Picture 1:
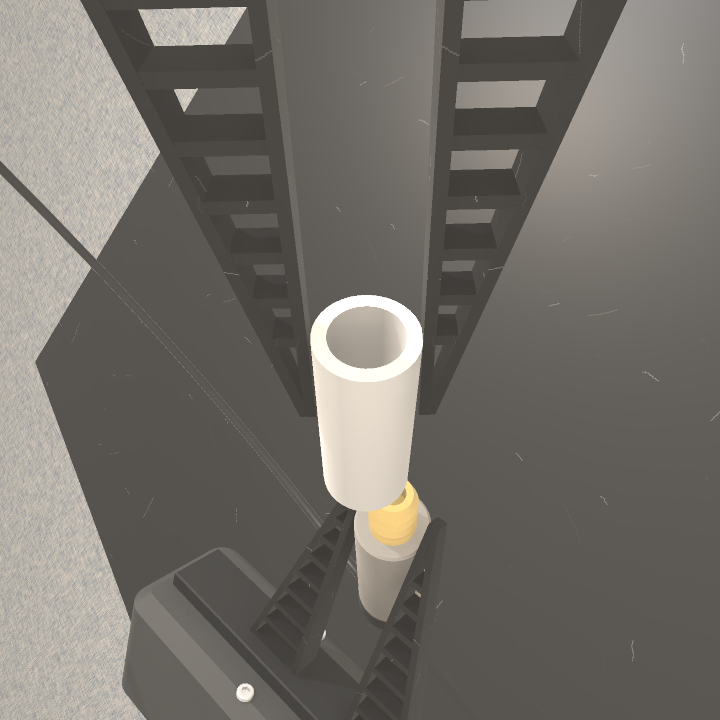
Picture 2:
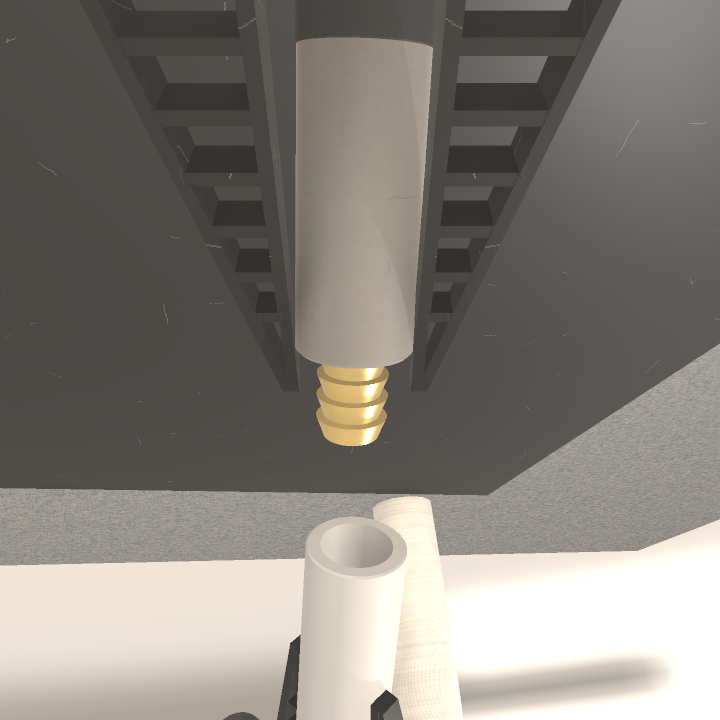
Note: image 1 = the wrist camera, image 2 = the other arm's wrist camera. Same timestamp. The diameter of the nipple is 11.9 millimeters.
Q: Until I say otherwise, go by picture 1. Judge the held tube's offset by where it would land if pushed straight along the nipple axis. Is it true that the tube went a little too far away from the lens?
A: No
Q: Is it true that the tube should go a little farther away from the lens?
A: Yes
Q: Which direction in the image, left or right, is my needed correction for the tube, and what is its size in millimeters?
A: Right, 5.9 mm
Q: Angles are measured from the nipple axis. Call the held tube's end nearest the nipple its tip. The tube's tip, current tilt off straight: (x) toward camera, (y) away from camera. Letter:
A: y
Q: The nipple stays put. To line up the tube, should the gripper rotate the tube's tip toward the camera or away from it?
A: Rotate the tip 2° toward the camera.
